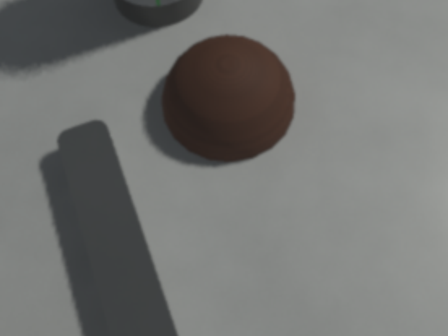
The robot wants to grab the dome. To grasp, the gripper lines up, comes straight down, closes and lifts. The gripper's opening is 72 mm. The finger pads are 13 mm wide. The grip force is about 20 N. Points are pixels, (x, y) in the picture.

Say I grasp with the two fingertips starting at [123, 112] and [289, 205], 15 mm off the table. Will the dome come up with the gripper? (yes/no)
no
